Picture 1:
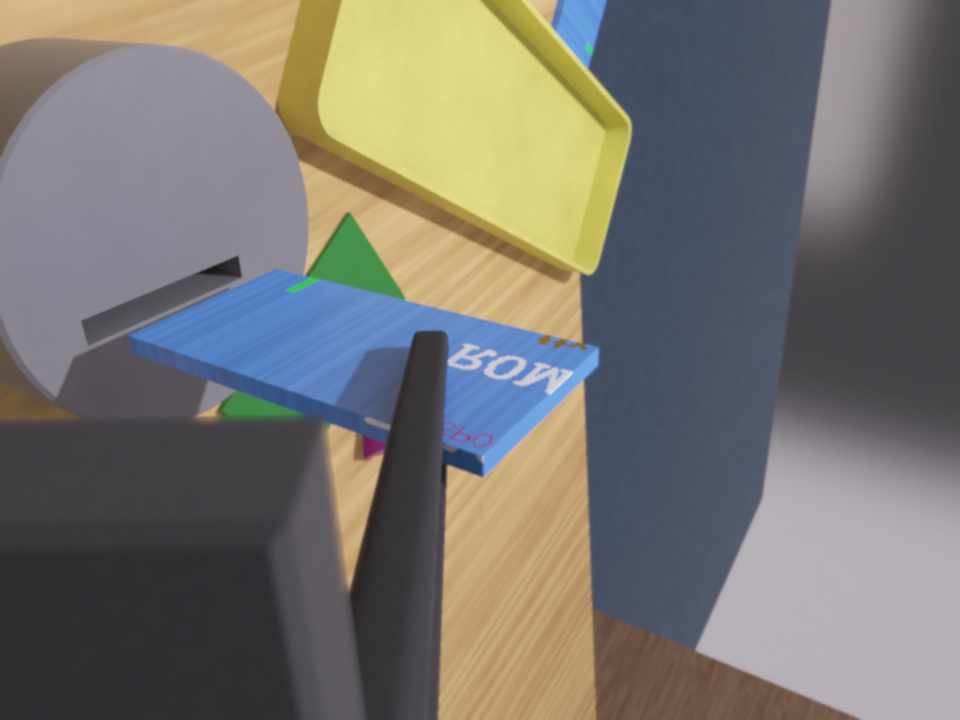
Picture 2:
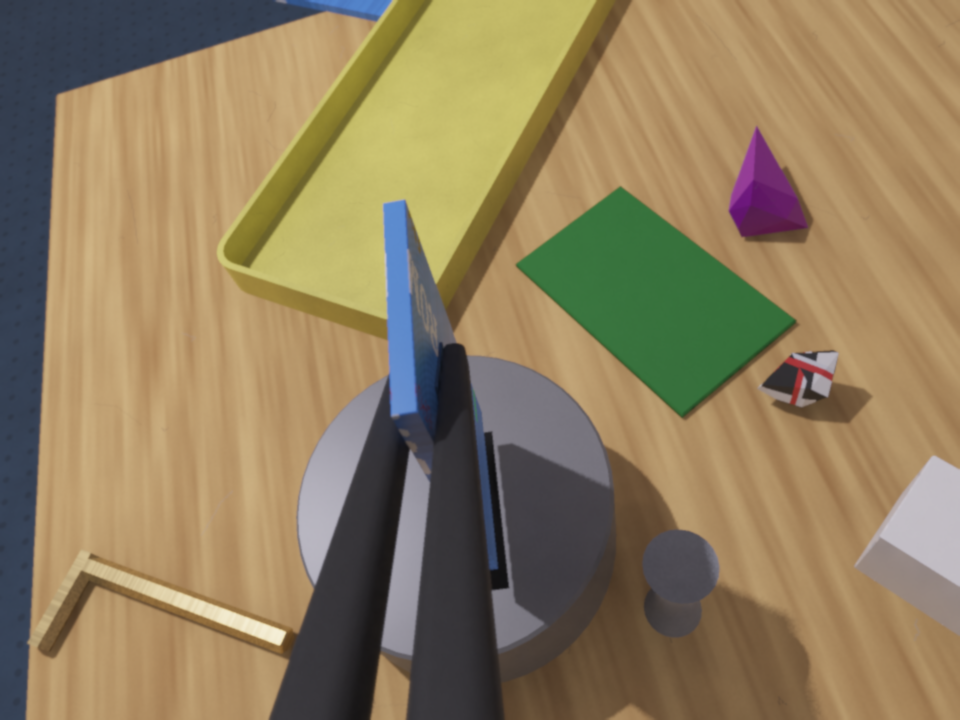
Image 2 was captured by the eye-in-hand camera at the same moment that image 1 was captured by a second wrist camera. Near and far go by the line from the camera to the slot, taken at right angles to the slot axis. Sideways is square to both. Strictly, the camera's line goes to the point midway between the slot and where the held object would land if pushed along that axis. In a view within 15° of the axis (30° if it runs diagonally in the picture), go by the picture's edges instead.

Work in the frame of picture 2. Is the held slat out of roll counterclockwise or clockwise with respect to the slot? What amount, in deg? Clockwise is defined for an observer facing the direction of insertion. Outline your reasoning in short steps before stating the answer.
Across its leading end, its midline runs from (473, 488) to (489, 486)
Matched to the slot, that would run from (473, 488) to (489, 486)
So it's rolled about 0°
Answer: 0 deg

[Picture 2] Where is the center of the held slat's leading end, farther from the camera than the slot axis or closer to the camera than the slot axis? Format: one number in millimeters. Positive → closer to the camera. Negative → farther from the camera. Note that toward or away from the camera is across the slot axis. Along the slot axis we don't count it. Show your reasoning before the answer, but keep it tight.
Picture 2: leading end at (481, 487), slot at (489, 507)
Picture 1: leading end at (209, 307), slot at (169, 297)
Let g be the gap along the axis, d the offset away from picture 2's camera, and s the offset to the right in picture 2
s ≈ 0.2 mm
In picture 2 it looks 5.4 mm out along the axis: 0.37 g + 0.93 d = 5.4
In picture 1 it looks 9.0 mm out along the axis: 0.65 g + 0.48 d + 0.6 s = 9.0
Solving: g = 13.3 mm, d = 0.5 mm
Answer: -0.5

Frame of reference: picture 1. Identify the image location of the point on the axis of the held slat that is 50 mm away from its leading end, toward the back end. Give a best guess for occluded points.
(379, 357)

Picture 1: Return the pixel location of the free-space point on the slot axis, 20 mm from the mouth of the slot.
(227, 314)

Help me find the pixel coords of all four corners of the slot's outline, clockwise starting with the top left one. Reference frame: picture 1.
(80, 320), (238, 255), (242, 277), (88, 346)

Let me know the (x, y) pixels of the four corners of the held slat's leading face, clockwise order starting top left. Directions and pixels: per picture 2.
(466, 414), (481, 412), (498, 568), (481, 571)

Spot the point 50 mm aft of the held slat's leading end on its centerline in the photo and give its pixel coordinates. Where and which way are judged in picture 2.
(443, 401)

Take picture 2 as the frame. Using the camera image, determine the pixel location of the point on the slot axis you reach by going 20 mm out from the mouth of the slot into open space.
(477, 480)

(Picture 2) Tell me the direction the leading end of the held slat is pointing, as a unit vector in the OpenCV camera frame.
[0.16, 0.49, 0.86]

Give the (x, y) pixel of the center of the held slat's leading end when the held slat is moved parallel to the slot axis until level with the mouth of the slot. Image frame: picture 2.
(489, 505)

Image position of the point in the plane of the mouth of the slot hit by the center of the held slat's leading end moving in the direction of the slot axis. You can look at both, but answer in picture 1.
(171, 296)
